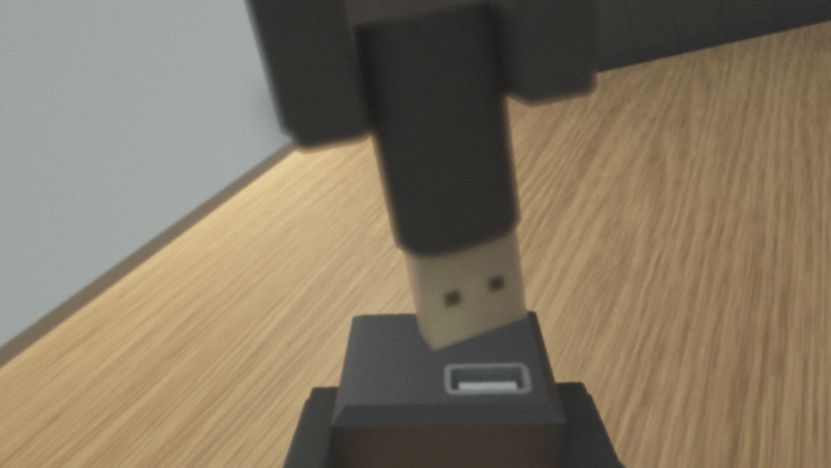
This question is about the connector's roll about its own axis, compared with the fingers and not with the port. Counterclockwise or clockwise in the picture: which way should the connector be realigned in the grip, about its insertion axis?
clockwise
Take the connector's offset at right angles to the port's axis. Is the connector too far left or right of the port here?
left
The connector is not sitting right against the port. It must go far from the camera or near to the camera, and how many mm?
Far from the camera, by 18.6 mm.
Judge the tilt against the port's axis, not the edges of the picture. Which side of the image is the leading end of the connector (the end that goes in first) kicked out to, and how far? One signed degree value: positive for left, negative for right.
-8°
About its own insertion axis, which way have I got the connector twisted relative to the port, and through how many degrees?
Counterclockwise, through 21 degrees.
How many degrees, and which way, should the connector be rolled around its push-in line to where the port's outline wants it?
21° clockwise.
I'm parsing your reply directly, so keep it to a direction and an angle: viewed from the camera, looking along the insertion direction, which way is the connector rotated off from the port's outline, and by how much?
counterclockwise 21°
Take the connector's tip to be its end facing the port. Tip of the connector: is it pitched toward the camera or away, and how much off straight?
Toward, 6°
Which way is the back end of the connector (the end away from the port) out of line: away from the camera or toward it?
Away from the camera
